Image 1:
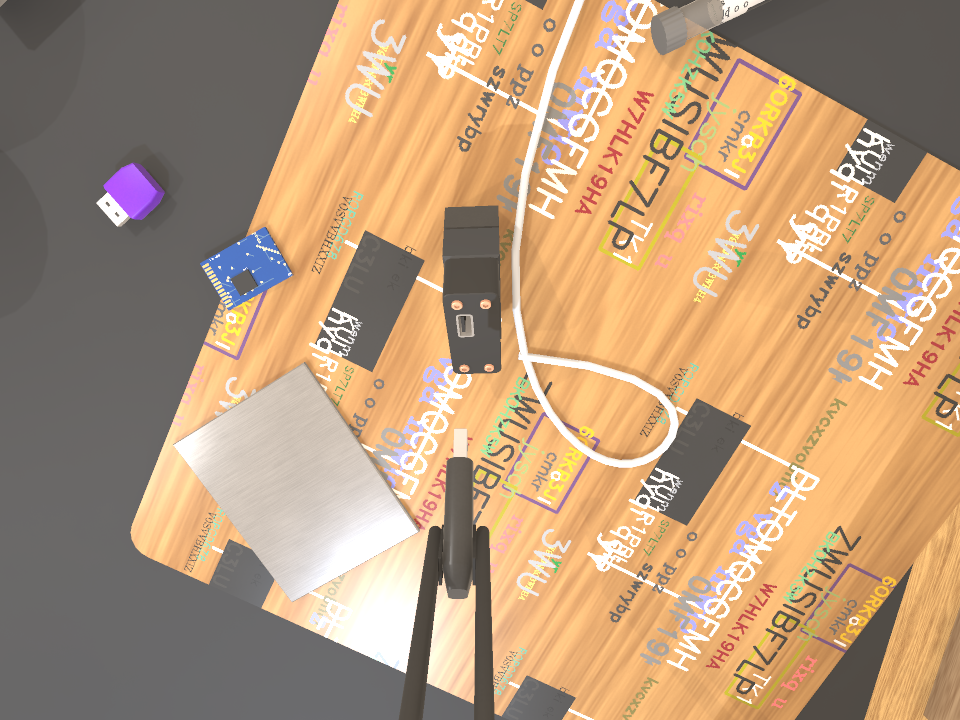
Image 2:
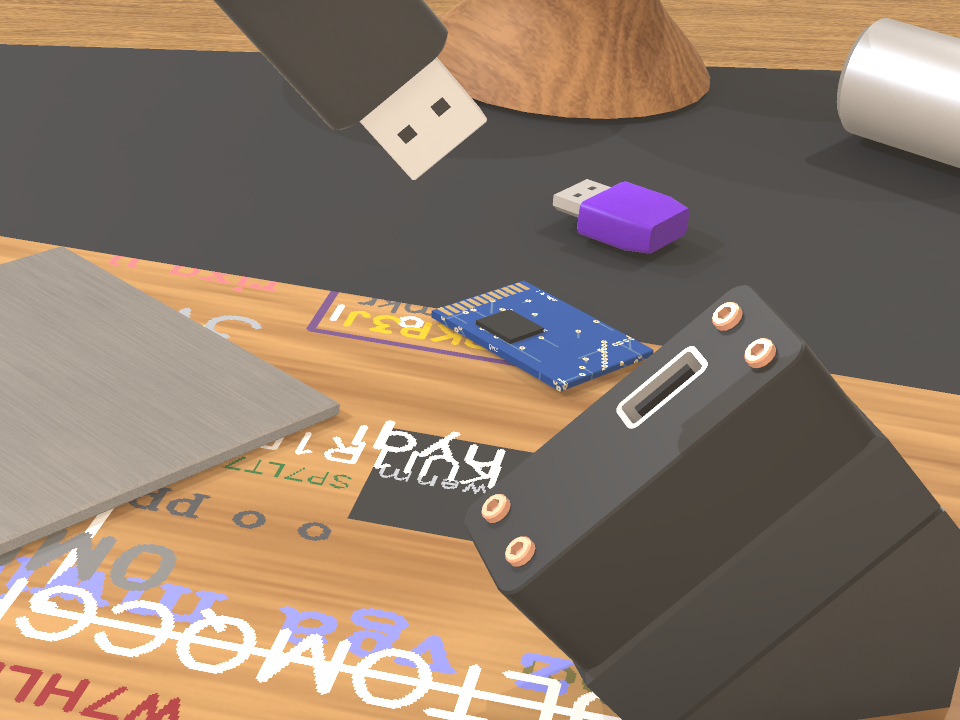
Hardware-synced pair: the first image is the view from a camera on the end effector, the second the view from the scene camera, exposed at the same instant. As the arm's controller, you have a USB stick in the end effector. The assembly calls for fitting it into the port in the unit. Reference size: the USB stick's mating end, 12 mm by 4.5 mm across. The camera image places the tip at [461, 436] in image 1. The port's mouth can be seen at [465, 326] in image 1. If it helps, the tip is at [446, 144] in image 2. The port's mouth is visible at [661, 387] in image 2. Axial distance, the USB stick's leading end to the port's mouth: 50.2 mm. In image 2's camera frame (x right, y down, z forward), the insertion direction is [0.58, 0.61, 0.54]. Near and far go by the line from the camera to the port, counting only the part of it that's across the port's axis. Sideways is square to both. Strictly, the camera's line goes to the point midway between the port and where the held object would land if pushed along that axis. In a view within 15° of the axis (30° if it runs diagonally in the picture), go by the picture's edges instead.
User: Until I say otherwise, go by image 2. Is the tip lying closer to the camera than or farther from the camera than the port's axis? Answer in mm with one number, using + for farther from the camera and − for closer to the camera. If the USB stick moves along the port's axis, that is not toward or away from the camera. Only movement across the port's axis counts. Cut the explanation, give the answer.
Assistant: 0.6

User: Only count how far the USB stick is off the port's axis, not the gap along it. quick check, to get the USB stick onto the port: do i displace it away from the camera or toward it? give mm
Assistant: toward the camera, 0.6 mm
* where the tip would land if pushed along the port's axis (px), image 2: [658, 386]
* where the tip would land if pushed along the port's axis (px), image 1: [463, 326]
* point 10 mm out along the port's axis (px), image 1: [464, 345]

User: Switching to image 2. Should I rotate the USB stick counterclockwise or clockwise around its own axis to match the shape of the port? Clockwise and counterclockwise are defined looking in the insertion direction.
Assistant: counterclockwise

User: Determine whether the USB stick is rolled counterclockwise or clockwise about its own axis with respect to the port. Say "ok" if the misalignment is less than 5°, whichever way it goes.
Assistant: ok

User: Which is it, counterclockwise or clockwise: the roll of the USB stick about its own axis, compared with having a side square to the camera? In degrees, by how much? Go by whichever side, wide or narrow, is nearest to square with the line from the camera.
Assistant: 5° clockwise

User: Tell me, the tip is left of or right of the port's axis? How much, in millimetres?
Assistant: 0.2 mm left
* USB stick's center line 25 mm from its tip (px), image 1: [459, 505]
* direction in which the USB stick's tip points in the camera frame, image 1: [0.00, -0.81, 0.59]
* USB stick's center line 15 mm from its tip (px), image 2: [373, 61]

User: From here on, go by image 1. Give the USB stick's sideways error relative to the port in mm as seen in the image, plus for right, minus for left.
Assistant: -0.6 mm

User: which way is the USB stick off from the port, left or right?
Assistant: left
